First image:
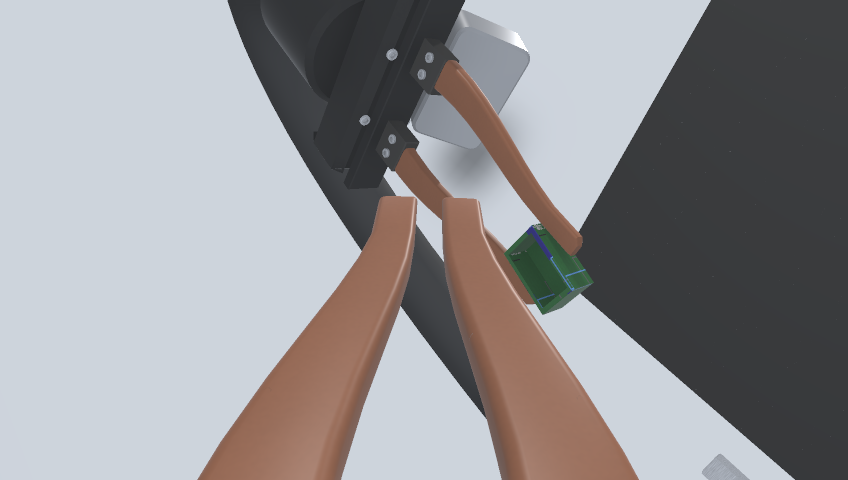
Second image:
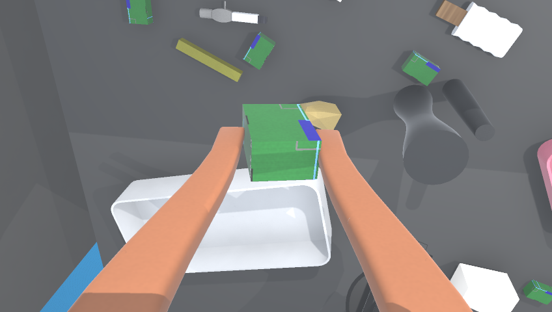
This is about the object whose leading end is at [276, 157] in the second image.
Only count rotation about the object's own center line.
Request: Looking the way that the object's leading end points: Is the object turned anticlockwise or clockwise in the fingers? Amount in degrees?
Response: 10.2° anticlockwise
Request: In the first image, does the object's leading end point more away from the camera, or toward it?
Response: toward
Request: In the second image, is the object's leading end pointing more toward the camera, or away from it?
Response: away
